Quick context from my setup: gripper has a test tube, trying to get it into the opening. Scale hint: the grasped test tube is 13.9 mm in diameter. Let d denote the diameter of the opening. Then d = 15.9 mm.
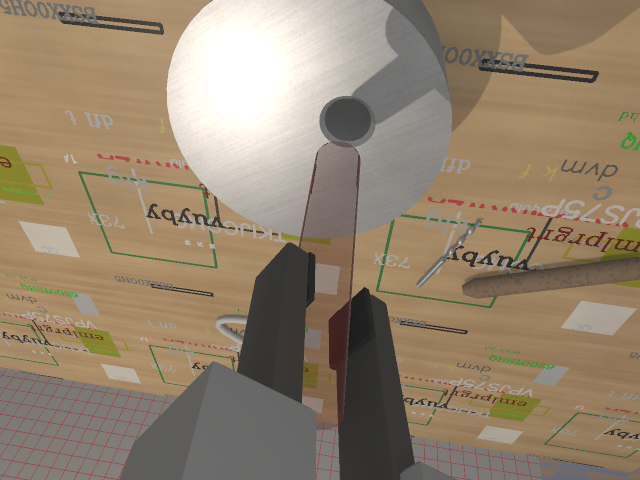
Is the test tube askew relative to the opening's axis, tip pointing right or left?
left
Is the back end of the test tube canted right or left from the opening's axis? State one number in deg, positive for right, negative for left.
2.5
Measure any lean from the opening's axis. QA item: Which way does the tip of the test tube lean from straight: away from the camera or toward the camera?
The tip leans 1.6° toward the camera.
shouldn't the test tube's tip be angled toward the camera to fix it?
no
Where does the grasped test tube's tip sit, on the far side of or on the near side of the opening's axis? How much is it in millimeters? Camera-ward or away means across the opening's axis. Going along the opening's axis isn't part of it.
1.8 mm to the far side
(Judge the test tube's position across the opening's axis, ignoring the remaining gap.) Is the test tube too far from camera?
Yes
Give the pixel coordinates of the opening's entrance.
(347, 122)
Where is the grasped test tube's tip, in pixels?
(338, 158)
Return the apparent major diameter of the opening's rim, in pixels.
47
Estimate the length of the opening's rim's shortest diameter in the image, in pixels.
43
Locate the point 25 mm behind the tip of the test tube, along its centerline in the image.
(331, 213)
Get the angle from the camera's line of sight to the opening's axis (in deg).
28.9
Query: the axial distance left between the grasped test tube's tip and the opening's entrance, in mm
19.5
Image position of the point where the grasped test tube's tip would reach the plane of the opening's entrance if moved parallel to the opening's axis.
(344, 127)
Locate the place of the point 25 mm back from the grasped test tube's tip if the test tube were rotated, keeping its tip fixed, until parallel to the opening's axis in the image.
(327, 210)
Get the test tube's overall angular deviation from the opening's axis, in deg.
3.0
